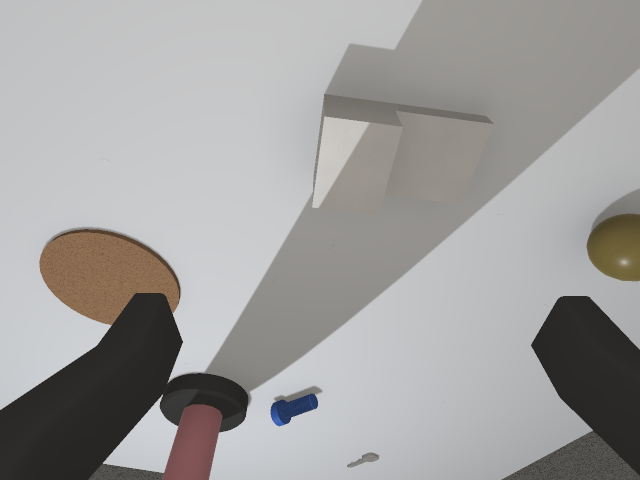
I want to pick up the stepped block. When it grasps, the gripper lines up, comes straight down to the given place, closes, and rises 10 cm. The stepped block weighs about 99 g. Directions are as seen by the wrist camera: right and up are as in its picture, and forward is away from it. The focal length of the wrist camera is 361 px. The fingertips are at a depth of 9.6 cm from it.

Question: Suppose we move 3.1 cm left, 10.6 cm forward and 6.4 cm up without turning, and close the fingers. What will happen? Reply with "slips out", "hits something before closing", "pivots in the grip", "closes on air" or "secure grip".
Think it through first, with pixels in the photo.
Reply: Open fingertips: [196, 163] and [371, 164]
Their height above the table: 2.2 cm
Way in: a finger hits the stepped block at [374, 193].
Answer: hits something before closing

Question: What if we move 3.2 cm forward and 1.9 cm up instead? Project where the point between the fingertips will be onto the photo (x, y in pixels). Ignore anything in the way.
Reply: [349, 247]
